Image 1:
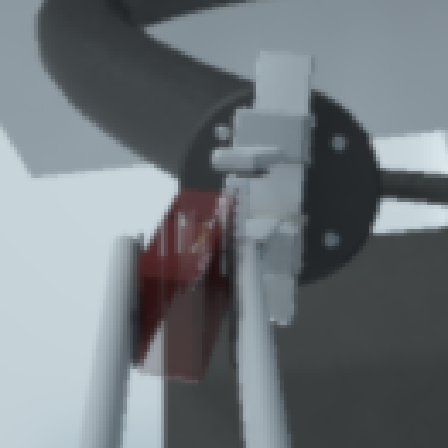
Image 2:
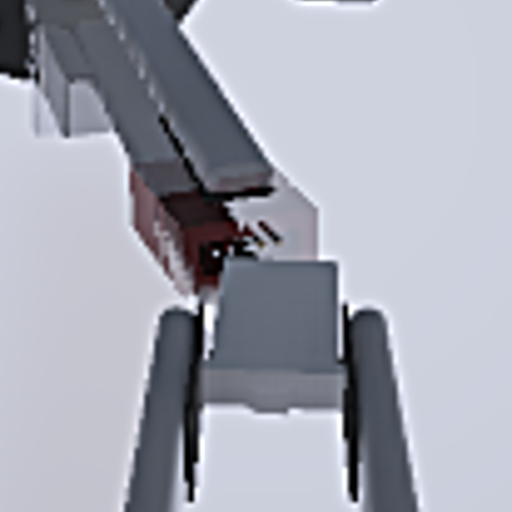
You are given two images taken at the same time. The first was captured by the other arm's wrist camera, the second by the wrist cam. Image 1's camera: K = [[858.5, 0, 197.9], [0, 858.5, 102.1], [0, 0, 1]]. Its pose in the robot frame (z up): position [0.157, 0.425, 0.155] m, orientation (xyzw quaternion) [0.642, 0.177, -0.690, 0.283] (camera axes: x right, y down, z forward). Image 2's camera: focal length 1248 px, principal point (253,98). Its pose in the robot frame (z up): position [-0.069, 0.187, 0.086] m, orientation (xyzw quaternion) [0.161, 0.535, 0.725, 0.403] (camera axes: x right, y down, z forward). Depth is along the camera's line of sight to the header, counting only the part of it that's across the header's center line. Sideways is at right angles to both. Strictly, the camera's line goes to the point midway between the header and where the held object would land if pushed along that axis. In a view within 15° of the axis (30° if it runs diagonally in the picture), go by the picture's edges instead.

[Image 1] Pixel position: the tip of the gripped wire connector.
(234,214)
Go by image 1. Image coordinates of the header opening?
(206,241)
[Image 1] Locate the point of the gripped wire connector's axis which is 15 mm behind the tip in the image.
(235,211)
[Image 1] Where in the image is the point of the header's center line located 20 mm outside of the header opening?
(225,197)
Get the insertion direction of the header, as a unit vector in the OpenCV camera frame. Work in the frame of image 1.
[-0.22, 0.32, -0.92]
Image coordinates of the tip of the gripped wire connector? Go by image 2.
(281,274)
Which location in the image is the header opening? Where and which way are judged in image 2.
(251,252)
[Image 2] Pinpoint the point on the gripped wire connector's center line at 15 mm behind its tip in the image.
(275,341)
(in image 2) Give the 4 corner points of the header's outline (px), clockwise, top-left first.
(199,243), (301,227), (301,260), (200,277)
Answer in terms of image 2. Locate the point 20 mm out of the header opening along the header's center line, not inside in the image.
(303,311)
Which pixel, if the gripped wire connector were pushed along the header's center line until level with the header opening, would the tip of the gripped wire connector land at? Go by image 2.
(245,234)
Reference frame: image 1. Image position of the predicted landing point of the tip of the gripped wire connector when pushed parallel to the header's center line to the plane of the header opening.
(221,247)
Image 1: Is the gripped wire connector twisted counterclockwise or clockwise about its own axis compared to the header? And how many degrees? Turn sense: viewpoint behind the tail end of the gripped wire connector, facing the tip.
1° counterclockwise
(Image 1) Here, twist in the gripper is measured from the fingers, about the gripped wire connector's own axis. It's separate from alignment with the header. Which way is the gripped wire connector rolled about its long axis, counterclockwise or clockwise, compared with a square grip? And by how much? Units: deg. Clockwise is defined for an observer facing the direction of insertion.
0°
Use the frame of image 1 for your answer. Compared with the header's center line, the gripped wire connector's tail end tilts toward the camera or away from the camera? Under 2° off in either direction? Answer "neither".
away
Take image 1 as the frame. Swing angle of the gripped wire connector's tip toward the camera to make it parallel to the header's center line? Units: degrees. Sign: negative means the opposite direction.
-26
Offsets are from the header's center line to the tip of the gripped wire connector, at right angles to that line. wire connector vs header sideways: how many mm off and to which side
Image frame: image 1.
3 mm, right
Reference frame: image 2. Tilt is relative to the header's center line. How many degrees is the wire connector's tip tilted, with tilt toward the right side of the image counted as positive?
24°
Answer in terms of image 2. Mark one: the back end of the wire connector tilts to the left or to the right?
left
